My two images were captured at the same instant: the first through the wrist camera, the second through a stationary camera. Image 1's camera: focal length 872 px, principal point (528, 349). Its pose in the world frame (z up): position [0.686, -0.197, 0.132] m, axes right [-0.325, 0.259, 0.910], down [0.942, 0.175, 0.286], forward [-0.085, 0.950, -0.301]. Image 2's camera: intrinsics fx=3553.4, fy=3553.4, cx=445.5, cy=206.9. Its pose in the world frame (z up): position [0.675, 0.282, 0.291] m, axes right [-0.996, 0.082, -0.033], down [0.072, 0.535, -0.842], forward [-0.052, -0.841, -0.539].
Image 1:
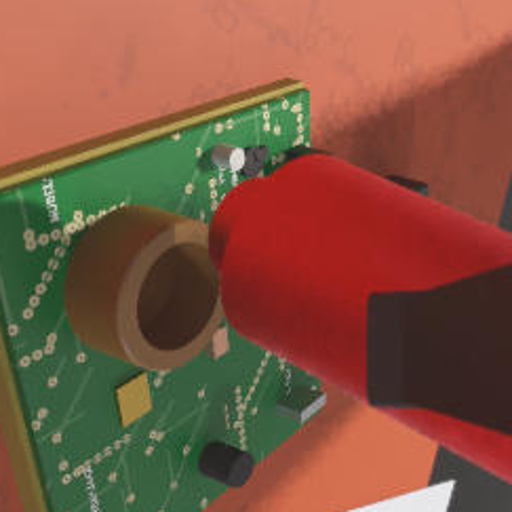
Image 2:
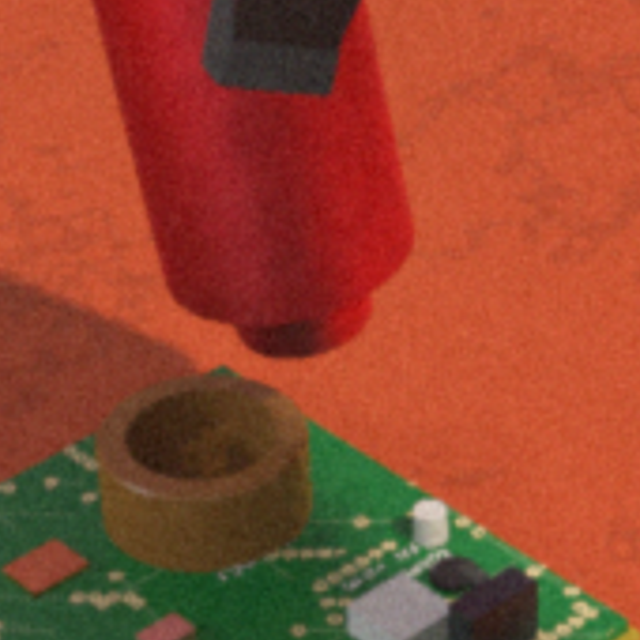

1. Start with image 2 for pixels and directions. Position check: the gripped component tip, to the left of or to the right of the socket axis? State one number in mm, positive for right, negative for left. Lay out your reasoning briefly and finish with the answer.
Leading end at (305, 320), socket at (201, 433)
Gap along the axis ≈ 11.8 mm
Pushed straight in, it lands at (310, 398)
Its miss has a component of 111.5 px right
Scale that way ≈ 8.05 px/mm
Offset = 111.5 / 8.05 = 13.9 mm
So: 13.9
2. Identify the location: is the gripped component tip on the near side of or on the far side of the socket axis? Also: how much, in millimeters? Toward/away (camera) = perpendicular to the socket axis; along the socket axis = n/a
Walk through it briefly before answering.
Image 2: leading end at (305, 320), socket at (201, 433)
Image 1: leading end at (247, 227), socket at (180, 297)
Let g be the gap along the axis, d the offset away from image 2's camera, and s the offset to the right in image 2
s ≈ 13.9 mm
In image 2 it looks 12.7 mm out along the axis: 0.81 g + 0.59 d - 0.01 s = 12.7
In image 1 it looks 5.7 mm out along the axis: 0.78 g - 0.63 d + 0.01 s = 5.7
Solving: g = 11.7 mm, d = 5.7 mm
So: 5.7 mm to the far side
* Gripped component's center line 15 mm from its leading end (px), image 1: (320, 262)
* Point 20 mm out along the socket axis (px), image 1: (278, 330)
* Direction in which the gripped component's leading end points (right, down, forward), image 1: [-0.85, -0.41, 0.33]
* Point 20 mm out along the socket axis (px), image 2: (189, 300)
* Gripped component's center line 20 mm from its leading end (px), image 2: (273, 185)
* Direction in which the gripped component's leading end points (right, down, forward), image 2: [0.17, 0.83, 0.53]
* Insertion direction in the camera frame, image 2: [0.03, 0.84, 0.54]
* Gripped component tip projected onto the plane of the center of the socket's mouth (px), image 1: (188, 209)
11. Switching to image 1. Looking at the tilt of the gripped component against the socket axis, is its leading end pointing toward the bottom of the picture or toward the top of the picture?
Up
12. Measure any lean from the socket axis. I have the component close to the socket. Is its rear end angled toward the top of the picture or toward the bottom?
Bottom
